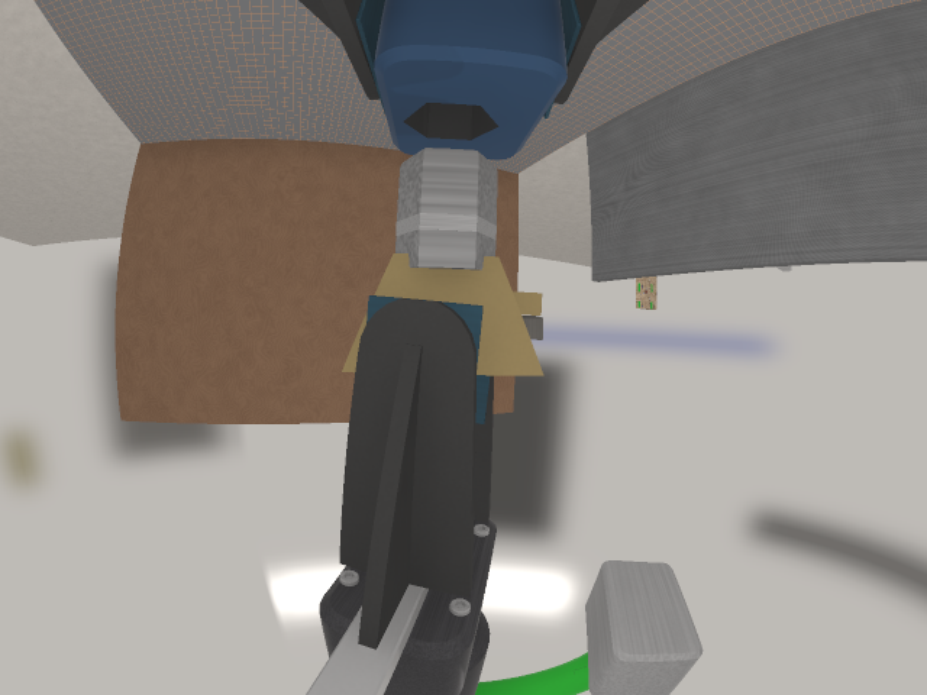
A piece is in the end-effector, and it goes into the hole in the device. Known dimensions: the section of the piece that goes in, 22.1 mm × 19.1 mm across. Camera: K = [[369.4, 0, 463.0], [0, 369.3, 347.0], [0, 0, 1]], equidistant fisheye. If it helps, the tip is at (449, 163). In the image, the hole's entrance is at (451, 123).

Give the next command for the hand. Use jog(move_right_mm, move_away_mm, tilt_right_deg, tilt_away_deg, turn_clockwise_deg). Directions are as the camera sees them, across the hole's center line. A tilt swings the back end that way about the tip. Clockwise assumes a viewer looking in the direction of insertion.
jog(0.0, 0.0, 0, 0, 0)

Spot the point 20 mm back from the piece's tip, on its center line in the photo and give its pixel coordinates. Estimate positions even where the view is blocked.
(445, 249)

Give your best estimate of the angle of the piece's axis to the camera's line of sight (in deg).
70

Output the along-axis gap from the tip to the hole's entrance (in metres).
0.011

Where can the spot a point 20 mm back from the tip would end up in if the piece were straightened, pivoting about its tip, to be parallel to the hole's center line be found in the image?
(445, 249)

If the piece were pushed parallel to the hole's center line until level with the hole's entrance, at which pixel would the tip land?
(451, 123)
